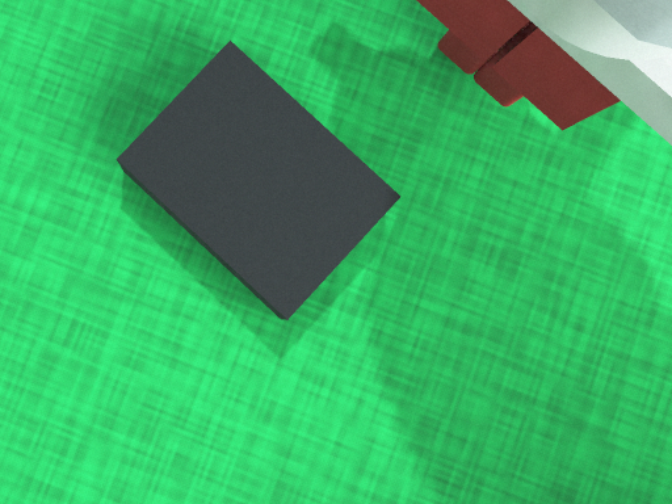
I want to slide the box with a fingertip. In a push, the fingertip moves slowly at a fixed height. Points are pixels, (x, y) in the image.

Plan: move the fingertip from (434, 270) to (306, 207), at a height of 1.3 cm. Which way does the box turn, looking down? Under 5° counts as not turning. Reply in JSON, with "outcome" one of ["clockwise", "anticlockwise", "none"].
{"outcome": "none"}
